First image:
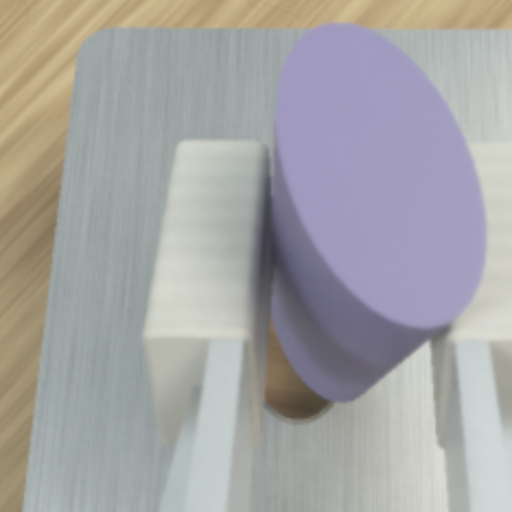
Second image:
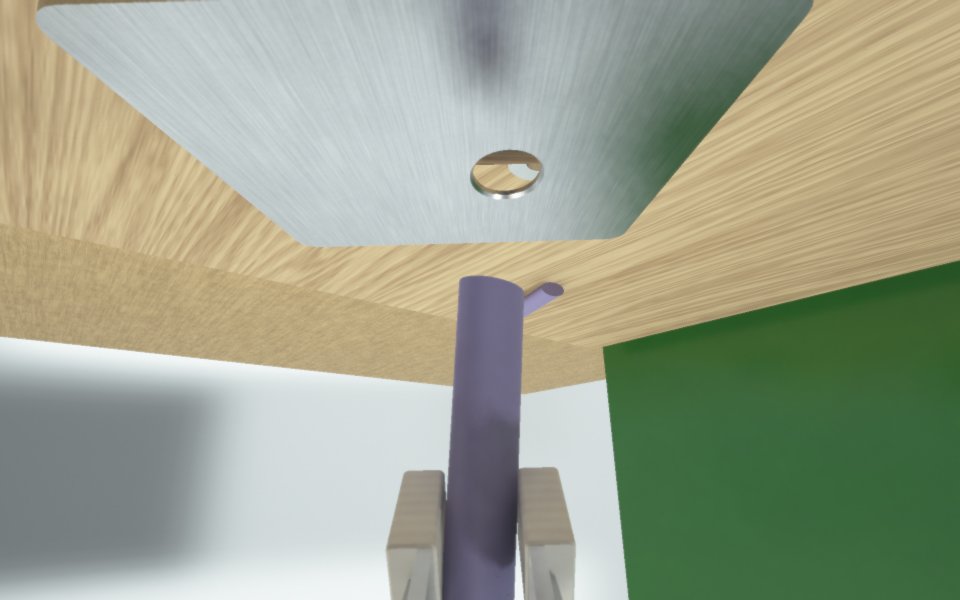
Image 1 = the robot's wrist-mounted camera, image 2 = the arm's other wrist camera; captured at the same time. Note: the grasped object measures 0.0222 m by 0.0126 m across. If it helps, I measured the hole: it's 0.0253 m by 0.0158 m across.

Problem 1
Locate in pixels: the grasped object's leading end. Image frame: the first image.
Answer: (322, 317)

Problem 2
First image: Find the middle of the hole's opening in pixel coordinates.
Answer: (299, 331)

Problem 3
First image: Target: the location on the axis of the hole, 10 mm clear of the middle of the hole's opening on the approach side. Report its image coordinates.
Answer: (296, 321)

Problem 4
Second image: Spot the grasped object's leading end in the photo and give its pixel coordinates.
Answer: (492, 288)

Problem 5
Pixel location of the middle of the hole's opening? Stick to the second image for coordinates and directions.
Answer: (506, 177)

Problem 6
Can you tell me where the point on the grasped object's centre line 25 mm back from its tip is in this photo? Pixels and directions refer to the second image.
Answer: (487, 403)

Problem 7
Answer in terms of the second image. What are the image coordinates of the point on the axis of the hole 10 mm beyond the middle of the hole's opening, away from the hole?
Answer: (508, 217)

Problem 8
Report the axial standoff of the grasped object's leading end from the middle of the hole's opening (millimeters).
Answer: 26.8

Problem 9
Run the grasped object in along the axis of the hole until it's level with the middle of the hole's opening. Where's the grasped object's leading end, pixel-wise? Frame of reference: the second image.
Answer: (489, 174)

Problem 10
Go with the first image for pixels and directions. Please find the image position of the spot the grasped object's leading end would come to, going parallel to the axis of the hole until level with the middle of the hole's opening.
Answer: (325, 344)

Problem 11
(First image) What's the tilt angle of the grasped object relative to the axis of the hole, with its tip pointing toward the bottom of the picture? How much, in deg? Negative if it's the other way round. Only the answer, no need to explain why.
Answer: -1.2

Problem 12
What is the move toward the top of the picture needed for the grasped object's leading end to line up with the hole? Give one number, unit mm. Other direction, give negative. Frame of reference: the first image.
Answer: +1.9

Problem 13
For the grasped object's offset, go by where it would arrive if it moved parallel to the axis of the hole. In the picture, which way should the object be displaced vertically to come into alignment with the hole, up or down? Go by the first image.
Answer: Up

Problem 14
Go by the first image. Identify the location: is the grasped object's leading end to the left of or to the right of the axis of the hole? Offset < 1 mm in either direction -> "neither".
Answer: right

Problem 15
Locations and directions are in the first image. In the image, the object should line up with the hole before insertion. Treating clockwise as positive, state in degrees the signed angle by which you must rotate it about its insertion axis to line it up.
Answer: +22.2°

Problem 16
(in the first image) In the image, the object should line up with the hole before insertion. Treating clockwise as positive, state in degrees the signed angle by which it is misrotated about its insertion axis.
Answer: -22.2°

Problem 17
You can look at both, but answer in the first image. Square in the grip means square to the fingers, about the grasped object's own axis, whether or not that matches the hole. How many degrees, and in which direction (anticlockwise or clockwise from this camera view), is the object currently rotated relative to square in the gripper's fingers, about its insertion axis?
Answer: 22.2°, anticlockwise

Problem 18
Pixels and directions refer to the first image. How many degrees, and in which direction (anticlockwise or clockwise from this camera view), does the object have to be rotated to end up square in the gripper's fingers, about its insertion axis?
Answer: 22.2°, clockwise

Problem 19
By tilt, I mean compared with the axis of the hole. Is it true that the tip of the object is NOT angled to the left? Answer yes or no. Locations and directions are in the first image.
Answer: no

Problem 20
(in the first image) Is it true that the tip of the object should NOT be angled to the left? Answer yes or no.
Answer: yes
